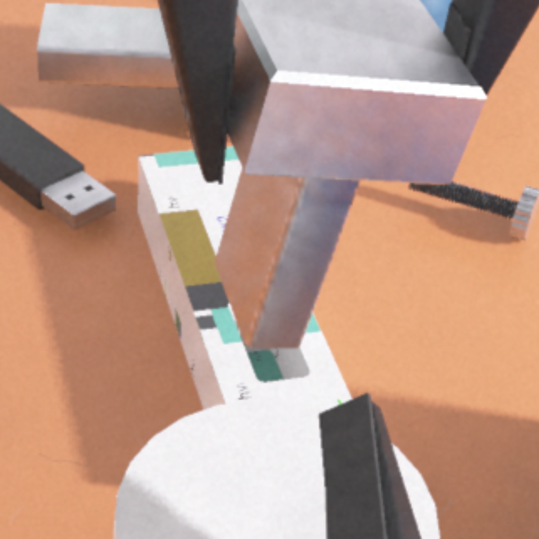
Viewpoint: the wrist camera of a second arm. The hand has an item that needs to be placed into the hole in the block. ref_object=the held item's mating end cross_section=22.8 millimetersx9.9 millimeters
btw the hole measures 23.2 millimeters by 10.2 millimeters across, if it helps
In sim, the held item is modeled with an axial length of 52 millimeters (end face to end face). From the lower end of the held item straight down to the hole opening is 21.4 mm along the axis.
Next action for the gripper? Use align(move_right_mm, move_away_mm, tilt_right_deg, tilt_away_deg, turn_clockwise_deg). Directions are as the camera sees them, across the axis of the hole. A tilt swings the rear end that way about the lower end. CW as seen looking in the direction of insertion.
align(2.7, 15.2, -10, -2, 0)
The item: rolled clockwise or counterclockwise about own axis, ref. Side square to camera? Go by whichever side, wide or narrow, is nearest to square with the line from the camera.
Counterclockwise
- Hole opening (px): (268, 337)
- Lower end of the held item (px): (256, 301)
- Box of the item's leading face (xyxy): [212, 257, 303, 348]
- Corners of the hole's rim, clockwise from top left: (226, 301), (277, 294), (312, 376), (258, 383)
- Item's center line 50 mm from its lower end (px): (342, 37)
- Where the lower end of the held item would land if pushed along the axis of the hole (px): (248, 392)
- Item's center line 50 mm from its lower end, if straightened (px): (281, 32)
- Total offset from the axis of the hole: 15 mm
